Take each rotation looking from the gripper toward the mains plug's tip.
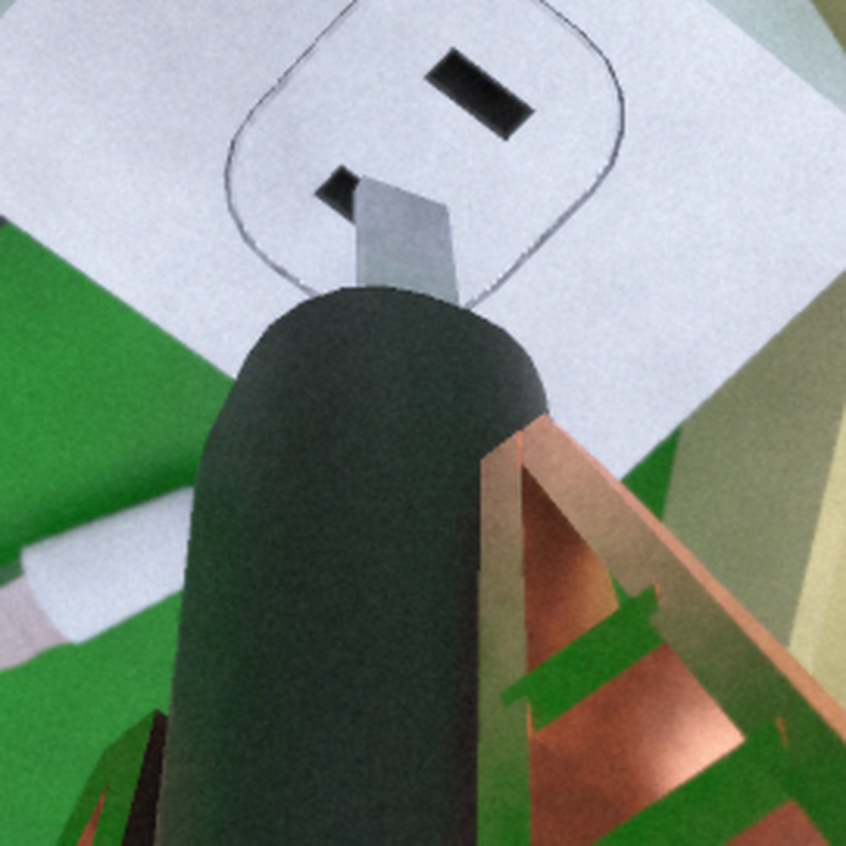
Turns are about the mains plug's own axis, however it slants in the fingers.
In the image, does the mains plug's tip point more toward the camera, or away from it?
away
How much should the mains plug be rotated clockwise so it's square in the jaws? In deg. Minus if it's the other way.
23
